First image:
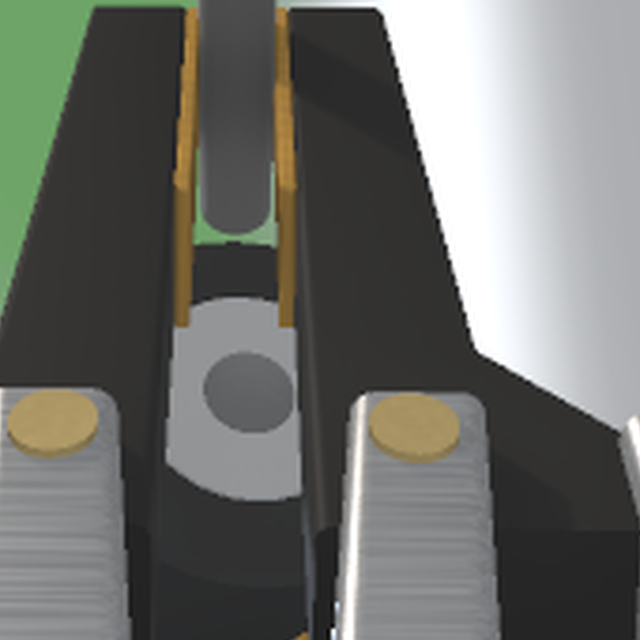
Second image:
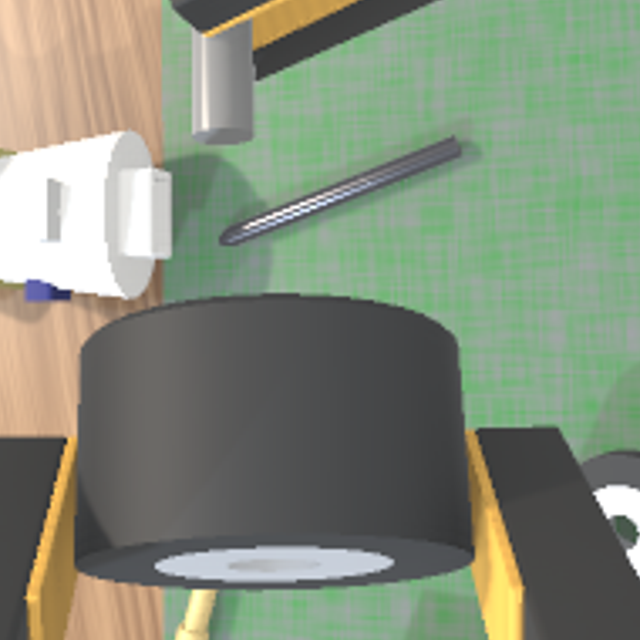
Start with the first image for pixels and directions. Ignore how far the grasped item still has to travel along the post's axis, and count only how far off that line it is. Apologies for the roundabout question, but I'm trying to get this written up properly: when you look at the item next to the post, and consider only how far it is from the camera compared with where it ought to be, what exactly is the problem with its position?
It's too close to the camera

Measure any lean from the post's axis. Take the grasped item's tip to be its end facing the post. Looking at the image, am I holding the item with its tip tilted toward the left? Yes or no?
No

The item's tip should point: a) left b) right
a

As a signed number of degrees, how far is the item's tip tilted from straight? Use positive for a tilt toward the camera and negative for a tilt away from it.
-2°

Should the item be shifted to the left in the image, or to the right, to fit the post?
It should be shifted to the left.

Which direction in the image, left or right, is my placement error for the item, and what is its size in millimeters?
Right, 1 mm
